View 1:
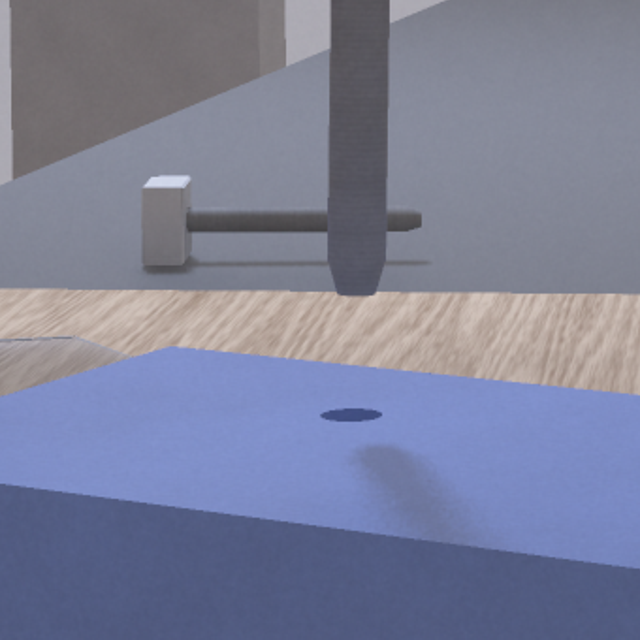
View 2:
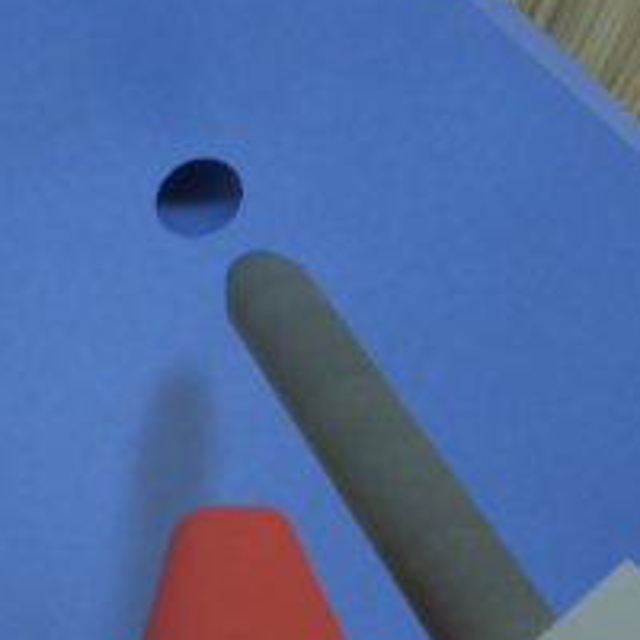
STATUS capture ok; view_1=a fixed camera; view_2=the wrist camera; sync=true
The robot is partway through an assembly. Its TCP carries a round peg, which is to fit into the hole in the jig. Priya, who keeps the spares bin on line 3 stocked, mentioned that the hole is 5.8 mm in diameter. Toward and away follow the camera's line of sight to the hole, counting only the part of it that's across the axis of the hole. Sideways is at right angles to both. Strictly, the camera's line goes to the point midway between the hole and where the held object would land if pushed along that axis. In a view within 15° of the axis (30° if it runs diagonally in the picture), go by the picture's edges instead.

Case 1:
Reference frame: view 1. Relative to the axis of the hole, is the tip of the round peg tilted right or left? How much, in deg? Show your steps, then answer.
Tip at (356, 293)
20 mm back along its center line: (359, 77)
If it were straight, that would be at (354, 78)
The difference has a component of 4.6 px right
At about 10.9 px/mm, that's 4.6 / 10.9 = 0.4 mm
Its rear end leans asin(0.4 / 20) = 1° that way, so its tip points left
Final answer: 1° left

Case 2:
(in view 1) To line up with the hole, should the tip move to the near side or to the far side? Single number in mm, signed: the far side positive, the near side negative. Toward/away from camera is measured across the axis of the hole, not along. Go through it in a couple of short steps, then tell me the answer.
View 1: tip at (356, 293), hole at (351, 415)
View 2: tip at (254, 275), hole at (199, 198)
Let g be the gap along the axis, d the offset away from view 1's camera, and s the offset to the right in view 1
s ≈ 0.5 mm
In view 1 it looks 11.1 mm out along the axis: 0.98 g + 0.21 d = 11.1
In view 2 it looks 5.7 mm out along the axis: 0.5 g - 0.66 d + 0.55 s = 5.7
Solving: g = 11.3 mm, d = 0.3 mm
Final answer: -0.3

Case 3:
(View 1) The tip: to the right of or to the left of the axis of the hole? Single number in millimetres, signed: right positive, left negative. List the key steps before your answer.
Tip at (356, 293), hole at (351, 415)
Gap along the axis ≈ 11.2 mm
Pushed straight in, it lands at (357, 414)
Its miss has a component of 5.7 px right
Scale that way ≈ 10.85 px/mm
Offset = 5.7 / 10.85 = 0.5 mm
Final answer: 0.5

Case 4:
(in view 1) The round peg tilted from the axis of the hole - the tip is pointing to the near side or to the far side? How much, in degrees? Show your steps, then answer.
If it were straight, the round peg would be seen about 80° from end-on
It's seen about 82° from end-on
Its rear end leans 82 - 80 = 2° to the far side, so its tip points to the near side
Final answer: 2° to the near side
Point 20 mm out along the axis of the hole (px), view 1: (349, 200)
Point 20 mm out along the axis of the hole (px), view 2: (284, 349)
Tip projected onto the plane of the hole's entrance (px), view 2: (208, 194)
